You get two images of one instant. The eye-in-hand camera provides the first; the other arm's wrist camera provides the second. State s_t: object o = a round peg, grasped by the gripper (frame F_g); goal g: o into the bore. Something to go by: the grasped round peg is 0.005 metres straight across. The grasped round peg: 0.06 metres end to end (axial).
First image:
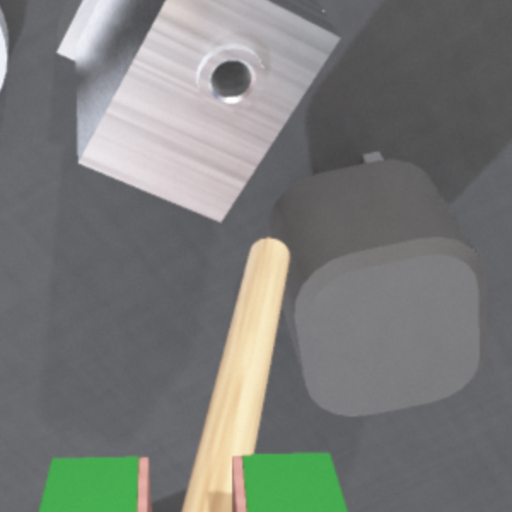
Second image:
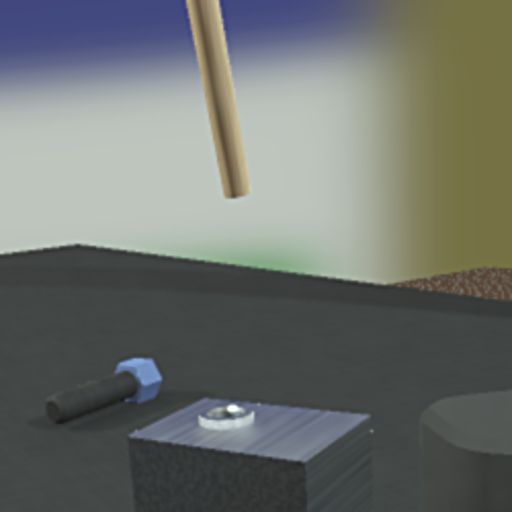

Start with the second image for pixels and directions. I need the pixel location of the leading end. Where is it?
(237,193)
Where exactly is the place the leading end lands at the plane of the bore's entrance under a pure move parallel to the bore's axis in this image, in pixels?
(251,412)
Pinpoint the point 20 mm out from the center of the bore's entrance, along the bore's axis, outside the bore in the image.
(218,309)
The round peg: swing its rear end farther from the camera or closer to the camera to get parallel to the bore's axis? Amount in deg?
Farther, 16°
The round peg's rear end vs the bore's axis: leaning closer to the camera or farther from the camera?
Closer
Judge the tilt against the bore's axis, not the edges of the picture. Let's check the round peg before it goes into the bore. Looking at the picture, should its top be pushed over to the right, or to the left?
Right
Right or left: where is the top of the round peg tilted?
left
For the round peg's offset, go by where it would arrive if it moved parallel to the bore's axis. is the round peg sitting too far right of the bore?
yes
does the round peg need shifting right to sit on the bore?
no
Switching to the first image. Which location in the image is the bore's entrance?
(231,80)
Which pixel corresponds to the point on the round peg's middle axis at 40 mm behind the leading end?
(221,471)
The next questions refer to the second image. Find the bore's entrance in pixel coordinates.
(225,412)
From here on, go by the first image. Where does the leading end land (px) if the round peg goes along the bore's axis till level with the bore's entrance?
(224,110)
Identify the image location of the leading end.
(269,256)
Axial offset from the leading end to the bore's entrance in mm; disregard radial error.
40.8 mm
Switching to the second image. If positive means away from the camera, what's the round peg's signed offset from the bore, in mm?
-1.3 mm
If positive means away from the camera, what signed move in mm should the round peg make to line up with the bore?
+1.3 mm
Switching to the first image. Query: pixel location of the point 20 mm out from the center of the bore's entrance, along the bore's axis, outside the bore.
(252,141)
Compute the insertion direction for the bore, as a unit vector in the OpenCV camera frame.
[-0.08, -0.56, 0.82]
